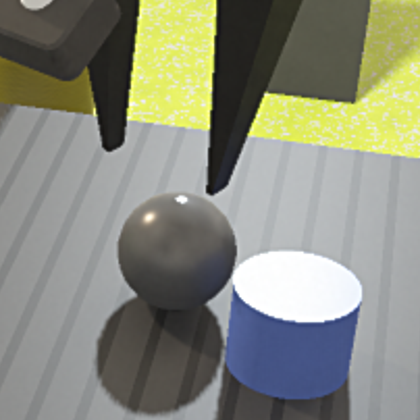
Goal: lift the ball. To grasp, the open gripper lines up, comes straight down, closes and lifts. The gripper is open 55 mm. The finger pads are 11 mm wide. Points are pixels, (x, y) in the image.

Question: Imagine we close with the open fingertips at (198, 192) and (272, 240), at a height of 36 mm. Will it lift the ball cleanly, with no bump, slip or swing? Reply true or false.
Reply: false
